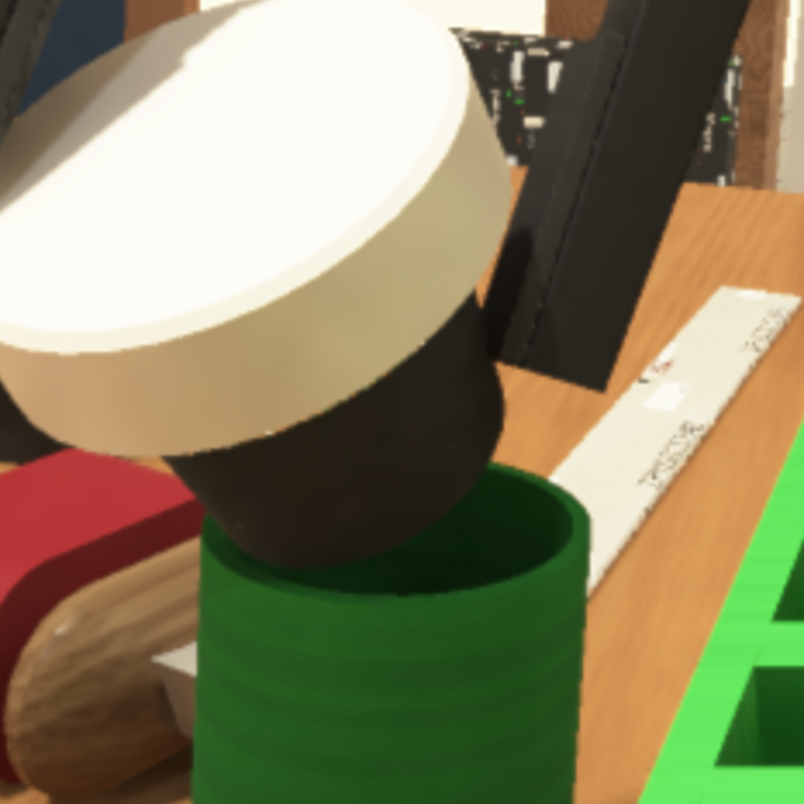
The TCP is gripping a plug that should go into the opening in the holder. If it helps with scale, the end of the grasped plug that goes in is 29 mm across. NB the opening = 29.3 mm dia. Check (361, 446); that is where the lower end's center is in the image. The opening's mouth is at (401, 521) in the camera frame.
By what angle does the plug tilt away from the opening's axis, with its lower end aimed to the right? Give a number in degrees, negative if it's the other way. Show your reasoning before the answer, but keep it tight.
Lower end at (361, 446)
30 mm back along its center line: (221, 181)
If it were straight, that would be at (378, 97)
The difference has a component of 146.3 px to the left
At about 13.13 px/mm, that's 146.3 / 13.13 = 11.1 mm
Its rear end leans asin(11.1 / 30) = 22° that way, so its lower end points to the right
Answer: 22

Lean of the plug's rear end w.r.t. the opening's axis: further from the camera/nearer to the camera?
Nearer

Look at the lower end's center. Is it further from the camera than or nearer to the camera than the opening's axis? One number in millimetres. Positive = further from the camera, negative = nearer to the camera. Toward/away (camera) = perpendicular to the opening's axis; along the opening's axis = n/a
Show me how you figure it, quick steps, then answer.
Lower end at (361, 446), opening at (401, 521)
Gap along the axis ≈ 6.8 mm
Pushed straight in, it lands at (357, 523)
Its miss has a component of 1.5 px nearer to the camera
Scale that way ≈ 4.7 px/mm
Offset = 1.5 / 4.7 = 0.3 mm
Answer: -0.3
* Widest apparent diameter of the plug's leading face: 312 px
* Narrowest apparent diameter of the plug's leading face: 195 px
